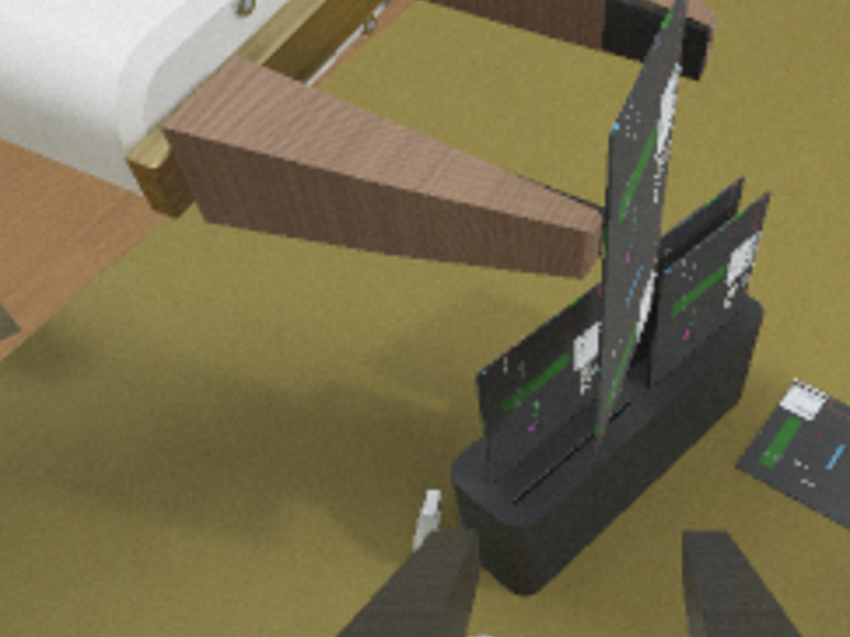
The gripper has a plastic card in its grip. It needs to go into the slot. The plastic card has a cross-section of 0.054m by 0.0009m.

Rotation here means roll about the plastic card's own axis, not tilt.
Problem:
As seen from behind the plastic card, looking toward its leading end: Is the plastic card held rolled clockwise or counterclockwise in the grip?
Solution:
Counterclockwise
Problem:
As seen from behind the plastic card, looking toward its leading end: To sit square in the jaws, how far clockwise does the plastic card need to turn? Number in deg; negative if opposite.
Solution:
6.3
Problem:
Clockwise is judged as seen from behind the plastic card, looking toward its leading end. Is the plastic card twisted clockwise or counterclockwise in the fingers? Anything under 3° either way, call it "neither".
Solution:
Counterclockwise
